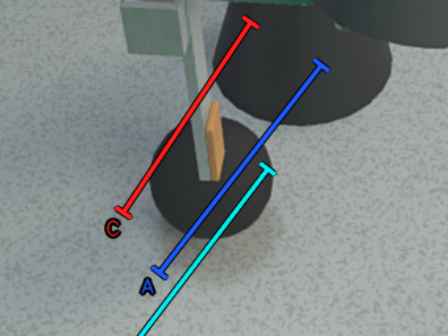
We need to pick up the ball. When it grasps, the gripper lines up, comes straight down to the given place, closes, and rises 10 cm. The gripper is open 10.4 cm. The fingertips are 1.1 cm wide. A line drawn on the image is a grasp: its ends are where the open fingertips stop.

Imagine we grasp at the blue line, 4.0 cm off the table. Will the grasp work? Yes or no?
No
